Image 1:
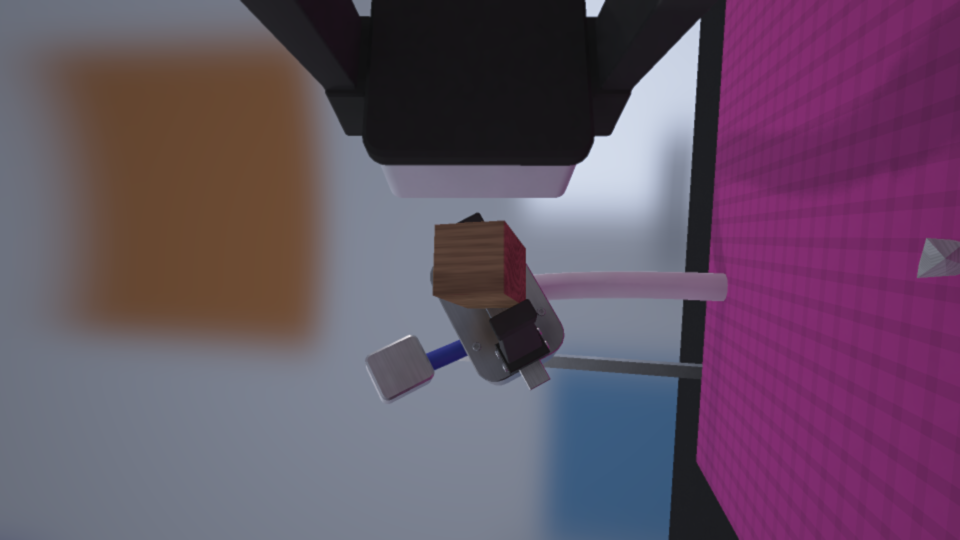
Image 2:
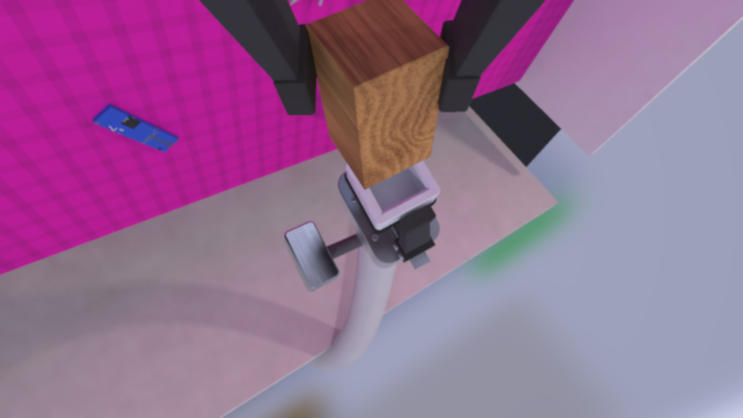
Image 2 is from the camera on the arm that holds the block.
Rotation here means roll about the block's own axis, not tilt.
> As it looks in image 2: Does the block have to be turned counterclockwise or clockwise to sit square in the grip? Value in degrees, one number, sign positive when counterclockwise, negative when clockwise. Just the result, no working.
-29
